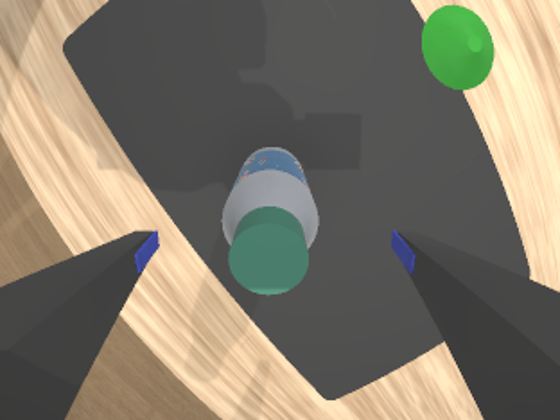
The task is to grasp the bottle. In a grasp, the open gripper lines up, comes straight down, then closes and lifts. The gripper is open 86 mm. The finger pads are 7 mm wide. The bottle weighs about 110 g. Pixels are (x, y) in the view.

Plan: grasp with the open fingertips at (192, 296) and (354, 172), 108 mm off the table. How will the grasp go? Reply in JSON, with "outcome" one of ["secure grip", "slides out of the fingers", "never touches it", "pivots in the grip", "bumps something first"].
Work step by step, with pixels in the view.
Way in: clear.
The fingers overlap it by 19 mm from their tips.
Width at the pads: 27 mm
Once gripped, the pads press on it head-on.
Weight: about 110 g
Center of mass: (271, 201), 1 mm horizontally from the middle of where it's gripped
The pads can hold that.
Answer: {"outcome": "secure grip"}
